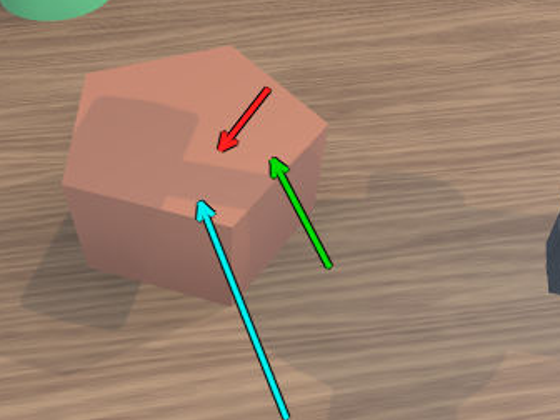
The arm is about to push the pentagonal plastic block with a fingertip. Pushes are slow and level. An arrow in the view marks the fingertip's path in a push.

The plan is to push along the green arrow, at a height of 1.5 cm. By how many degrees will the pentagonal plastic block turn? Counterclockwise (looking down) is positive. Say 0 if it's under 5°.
31
